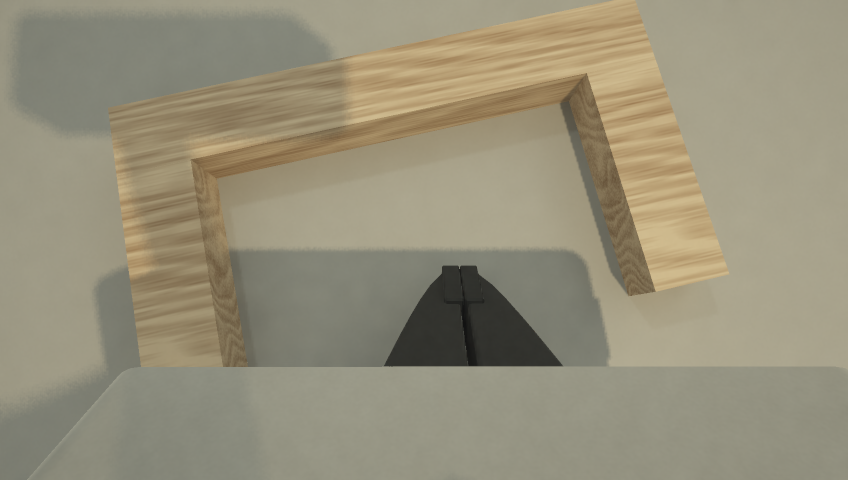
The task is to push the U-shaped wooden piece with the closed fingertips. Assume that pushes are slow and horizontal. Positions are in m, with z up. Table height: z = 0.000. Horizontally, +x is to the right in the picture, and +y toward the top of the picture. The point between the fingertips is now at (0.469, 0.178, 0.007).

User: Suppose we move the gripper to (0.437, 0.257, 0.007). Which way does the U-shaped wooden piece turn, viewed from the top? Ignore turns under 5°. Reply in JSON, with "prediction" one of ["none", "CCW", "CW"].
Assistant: {"prediction": "none"}
